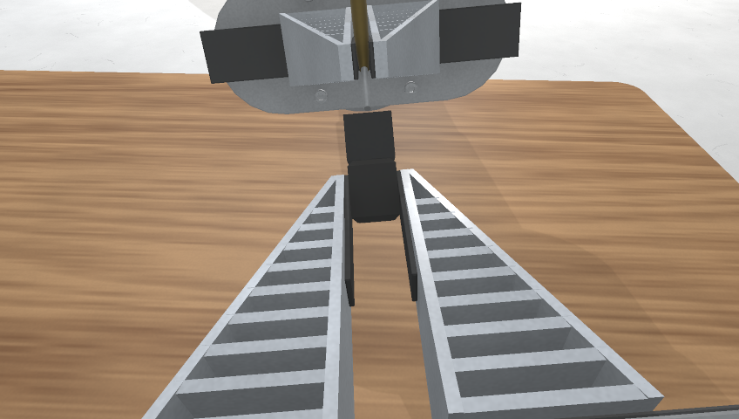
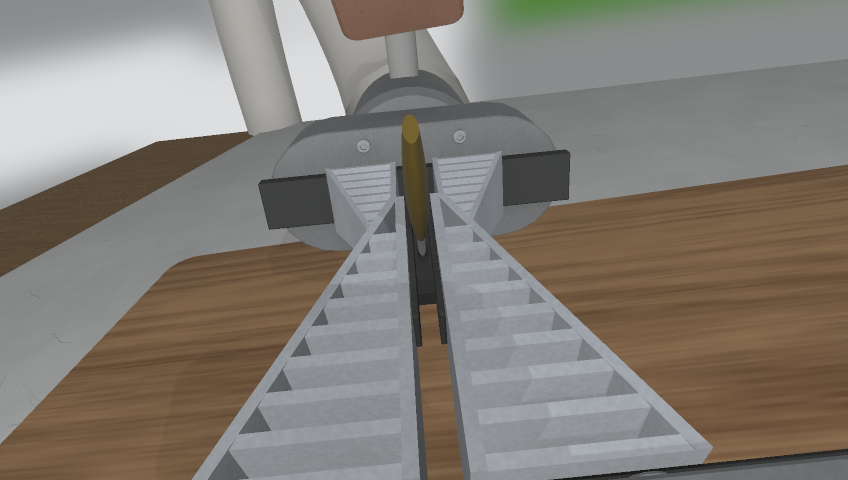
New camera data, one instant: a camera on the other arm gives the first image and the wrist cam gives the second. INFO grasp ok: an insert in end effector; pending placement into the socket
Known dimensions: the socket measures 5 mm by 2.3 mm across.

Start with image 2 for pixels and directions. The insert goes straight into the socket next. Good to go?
Yes. It's lined up and straight, so slide it straight in.

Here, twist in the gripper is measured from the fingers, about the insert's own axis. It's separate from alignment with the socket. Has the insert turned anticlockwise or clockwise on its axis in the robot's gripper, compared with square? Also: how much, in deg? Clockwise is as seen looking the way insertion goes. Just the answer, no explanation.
0 degrees
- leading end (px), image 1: x=367, y=108
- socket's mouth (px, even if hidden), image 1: x=367, y=119
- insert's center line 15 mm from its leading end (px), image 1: x=362, y=46
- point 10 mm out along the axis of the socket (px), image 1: x=364, y=78
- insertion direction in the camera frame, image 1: [0.08, 1.00, -0.04]
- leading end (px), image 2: x=421, y=246
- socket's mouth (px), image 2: x=423, y=250
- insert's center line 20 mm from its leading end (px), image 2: x=418, y=207
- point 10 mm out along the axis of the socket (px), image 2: x=421, y=233
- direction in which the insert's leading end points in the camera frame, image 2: [0.03, 0.36, 0.93]
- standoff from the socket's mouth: 2.7 mm
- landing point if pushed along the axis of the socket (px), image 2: x=422, y=250
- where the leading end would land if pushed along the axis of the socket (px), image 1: x=368, y=119
